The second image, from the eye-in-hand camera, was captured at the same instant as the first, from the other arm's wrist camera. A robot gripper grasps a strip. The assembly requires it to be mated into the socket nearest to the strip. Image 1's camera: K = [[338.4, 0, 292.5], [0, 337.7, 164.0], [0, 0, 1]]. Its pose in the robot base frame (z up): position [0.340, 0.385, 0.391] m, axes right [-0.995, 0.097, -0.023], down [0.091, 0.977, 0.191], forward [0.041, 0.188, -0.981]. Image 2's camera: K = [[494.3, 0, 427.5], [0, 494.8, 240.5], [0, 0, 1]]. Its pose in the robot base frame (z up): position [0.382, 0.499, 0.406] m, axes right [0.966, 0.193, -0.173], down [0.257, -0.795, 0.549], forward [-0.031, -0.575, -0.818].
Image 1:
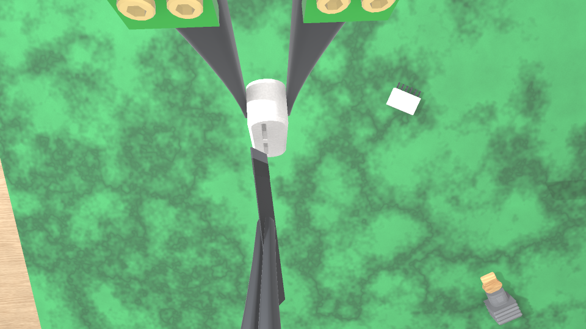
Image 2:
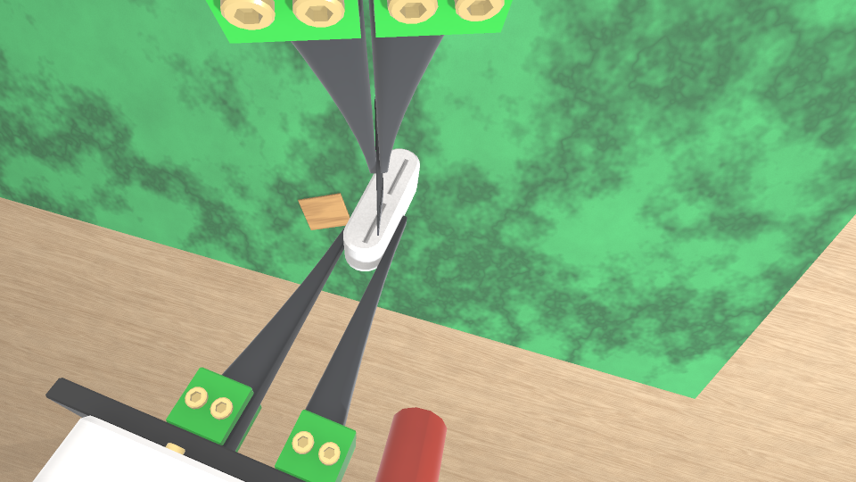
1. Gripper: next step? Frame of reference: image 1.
Tilt the strip's rear end 3.7 deg left and 4.6 deg closer to the camera, pivoting on its tip. Turn it 17.6 deg clockwise, as seen from its rear end. Move the strip 2 mm right and 1 mm farther from the camera. Then push it straight in.
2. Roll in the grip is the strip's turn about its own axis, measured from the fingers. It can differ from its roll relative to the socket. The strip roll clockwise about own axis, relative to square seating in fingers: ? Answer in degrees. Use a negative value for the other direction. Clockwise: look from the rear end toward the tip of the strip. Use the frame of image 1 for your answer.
8.6
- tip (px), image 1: (259, 151)
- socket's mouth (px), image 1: (264, 132)
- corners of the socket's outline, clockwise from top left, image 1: (261, 124), (265, 123), (266, 139), (263, 140)
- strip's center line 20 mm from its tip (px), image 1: (265, 202)
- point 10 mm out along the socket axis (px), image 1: (265, 156)
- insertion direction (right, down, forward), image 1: [-0.08, -0.97, 0.25]
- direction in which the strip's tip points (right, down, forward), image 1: [-0.14, -0.98, 0.16]
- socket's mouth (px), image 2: (374, 222)
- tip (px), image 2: (380, 215)
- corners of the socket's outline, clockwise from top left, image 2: (382, 202), (386, 203), (366, 242), (362, 241)
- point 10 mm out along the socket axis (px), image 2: (375, 207)
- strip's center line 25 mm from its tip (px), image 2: (379, 165)
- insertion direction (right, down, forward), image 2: [-0.10, 0.49, 0.87]
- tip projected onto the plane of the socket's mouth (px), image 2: (379, 227)
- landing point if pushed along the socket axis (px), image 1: (258, 131)
